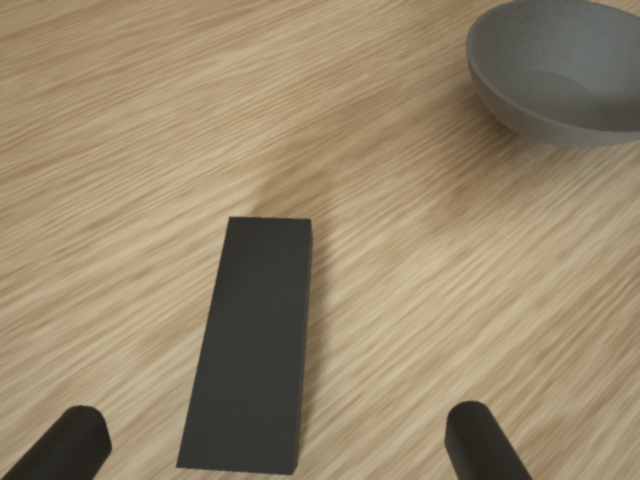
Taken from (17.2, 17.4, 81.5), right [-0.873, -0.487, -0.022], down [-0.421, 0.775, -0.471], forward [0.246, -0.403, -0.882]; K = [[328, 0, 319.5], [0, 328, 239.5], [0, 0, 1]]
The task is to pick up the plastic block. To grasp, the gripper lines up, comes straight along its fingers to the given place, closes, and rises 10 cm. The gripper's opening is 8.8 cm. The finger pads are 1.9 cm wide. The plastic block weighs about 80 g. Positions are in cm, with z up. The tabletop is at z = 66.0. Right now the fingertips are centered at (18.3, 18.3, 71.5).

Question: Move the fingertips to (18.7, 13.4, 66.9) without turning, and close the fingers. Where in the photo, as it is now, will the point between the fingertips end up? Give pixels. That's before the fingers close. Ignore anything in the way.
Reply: (342, 311)

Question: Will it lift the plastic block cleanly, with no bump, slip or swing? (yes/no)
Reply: no

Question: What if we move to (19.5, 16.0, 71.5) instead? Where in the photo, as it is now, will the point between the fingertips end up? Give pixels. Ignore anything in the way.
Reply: (283, 327)
